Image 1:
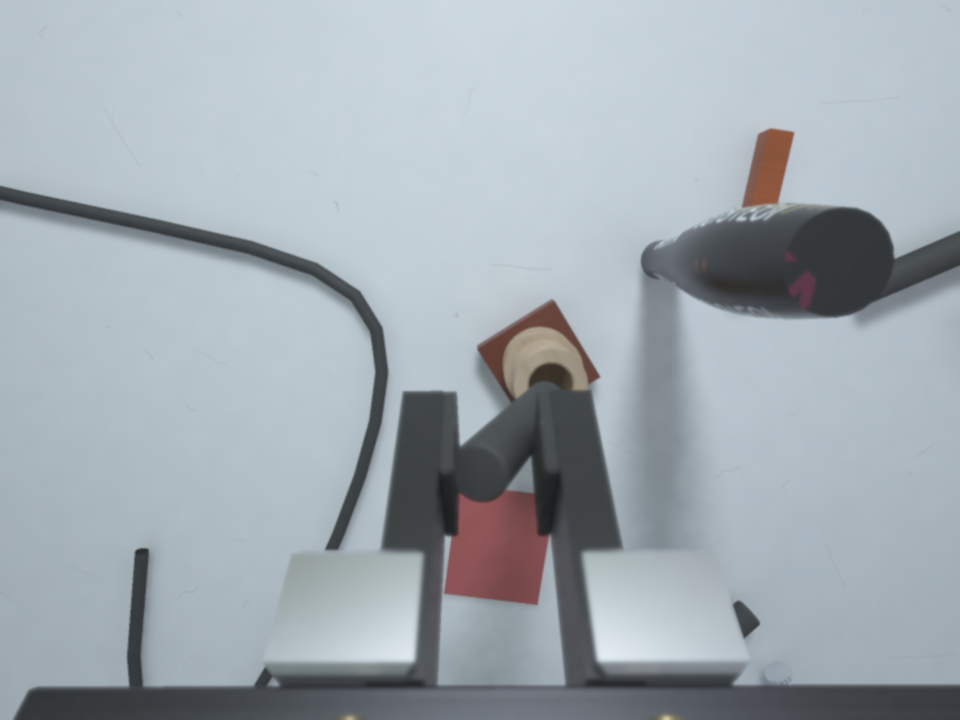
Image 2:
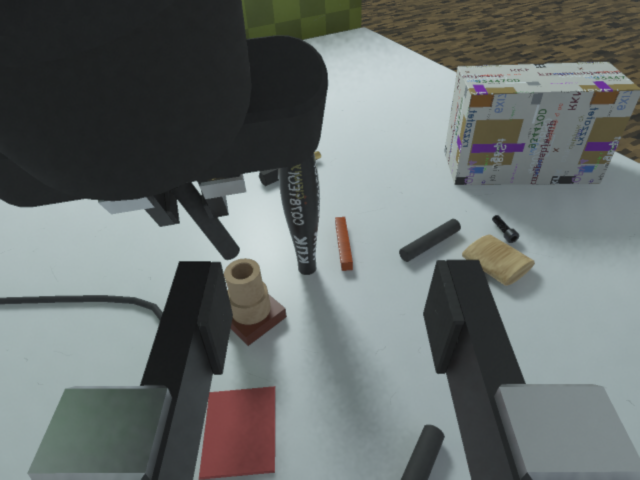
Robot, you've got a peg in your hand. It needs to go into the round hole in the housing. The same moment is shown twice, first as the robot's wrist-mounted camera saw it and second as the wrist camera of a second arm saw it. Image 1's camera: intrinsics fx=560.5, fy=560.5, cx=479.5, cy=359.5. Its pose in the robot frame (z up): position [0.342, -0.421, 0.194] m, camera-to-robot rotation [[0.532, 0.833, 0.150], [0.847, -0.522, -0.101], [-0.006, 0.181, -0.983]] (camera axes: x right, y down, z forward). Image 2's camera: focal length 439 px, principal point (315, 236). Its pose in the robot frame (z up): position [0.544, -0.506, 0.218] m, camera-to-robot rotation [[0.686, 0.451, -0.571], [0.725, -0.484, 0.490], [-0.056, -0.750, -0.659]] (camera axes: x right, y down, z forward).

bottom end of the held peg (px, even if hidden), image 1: (545, 401)
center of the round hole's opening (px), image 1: (550, 385)
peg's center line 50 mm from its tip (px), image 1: (482, 468)
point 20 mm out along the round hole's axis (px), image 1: (560, 404)
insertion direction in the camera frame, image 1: [0.01, -0.18, 0.98]
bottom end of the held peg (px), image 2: (232, 253)
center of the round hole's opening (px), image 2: (242, 270)
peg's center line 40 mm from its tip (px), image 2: (191, 200)
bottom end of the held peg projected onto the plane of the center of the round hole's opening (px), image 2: (236, 272)
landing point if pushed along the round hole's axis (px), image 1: (540, 387)
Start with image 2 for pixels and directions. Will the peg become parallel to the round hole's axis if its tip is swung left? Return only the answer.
yes
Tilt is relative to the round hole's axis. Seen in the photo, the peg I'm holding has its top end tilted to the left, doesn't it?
Yes
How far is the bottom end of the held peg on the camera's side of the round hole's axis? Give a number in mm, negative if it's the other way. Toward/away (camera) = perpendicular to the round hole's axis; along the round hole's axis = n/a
0.3
